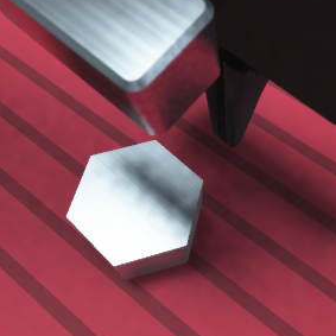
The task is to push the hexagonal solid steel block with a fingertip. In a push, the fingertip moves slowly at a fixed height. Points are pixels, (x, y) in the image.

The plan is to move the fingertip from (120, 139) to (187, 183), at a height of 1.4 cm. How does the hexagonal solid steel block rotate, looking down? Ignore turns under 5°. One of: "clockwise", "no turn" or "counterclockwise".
clockwise
